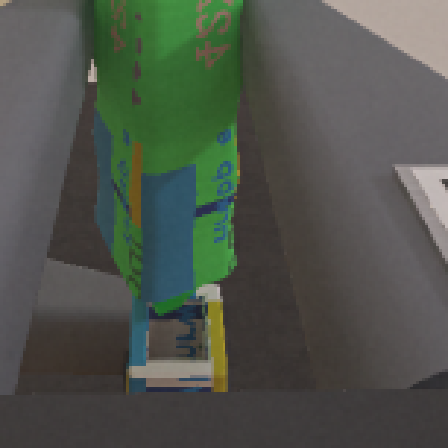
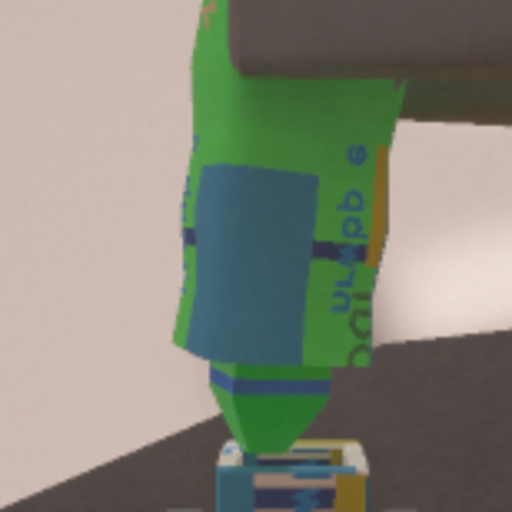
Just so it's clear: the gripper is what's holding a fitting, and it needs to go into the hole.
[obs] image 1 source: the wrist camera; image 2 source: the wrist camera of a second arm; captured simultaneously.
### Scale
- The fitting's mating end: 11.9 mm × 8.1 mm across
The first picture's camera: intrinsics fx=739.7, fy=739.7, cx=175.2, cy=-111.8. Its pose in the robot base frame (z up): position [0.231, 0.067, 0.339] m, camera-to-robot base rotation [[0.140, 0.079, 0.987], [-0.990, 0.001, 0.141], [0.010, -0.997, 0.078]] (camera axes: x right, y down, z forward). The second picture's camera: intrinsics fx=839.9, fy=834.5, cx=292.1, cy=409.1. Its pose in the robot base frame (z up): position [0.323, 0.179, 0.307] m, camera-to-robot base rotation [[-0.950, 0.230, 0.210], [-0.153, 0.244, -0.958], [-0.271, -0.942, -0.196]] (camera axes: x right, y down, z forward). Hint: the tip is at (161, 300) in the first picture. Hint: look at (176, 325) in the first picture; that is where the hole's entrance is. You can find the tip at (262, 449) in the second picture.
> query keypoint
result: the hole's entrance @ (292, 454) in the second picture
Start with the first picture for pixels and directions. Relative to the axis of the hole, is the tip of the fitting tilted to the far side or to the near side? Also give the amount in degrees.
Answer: 6° to the far side

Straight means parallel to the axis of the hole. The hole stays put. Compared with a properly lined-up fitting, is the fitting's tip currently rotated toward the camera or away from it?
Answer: The tip is rotated 6° away from the camera.

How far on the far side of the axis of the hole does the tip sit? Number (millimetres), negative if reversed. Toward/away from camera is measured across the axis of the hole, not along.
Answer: +3.6

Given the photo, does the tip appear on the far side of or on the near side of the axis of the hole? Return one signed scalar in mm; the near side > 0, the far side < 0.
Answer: -3.6

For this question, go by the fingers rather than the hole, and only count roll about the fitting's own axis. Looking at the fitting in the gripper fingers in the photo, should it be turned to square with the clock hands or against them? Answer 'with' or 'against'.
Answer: with

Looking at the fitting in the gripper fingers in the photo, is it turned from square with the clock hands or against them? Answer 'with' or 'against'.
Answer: against

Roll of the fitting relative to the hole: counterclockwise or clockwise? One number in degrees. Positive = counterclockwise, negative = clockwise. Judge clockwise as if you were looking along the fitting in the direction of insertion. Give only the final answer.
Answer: +24

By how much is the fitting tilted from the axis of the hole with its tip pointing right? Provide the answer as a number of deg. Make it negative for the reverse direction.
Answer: -1

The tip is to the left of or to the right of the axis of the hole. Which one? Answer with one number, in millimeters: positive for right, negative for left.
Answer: -2.3
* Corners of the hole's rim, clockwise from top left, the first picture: (148, 294), (203, 294), (208, 358), (146, 359)
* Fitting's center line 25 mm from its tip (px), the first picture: (163, 162)
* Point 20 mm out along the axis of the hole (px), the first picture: (176, 205)
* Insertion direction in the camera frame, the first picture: [0.00, 0.98, 0.20]
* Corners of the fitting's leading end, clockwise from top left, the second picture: (238, 446), (275, 446), (286, 453), (248, 454)
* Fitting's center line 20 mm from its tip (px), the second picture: (277, 282)
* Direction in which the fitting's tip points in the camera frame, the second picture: [-0.10, 0.97, 0.21]
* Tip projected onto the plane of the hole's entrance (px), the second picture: (262, 459)
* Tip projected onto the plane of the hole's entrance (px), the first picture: (161, 307)
